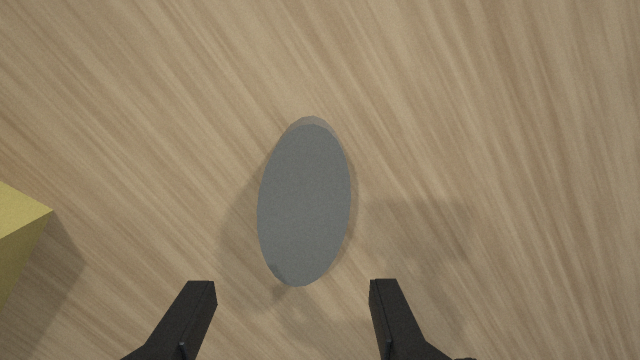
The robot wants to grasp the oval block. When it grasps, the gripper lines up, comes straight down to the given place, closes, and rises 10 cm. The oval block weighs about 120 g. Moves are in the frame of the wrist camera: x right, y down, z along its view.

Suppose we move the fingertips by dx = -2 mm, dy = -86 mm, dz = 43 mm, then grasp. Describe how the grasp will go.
It slips out as the fingers close.
